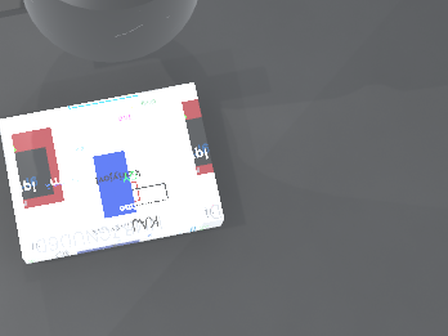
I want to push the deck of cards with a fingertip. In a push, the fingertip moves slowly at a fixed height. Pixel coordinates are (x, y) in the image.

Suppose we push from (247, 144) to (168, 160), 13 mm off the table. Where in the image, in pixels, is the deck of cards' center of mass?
(110, 173)

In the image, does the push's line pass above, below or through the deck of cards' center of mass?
Through it

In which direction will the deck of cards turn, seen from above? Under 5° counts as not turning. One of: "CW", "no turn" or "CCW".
no turn
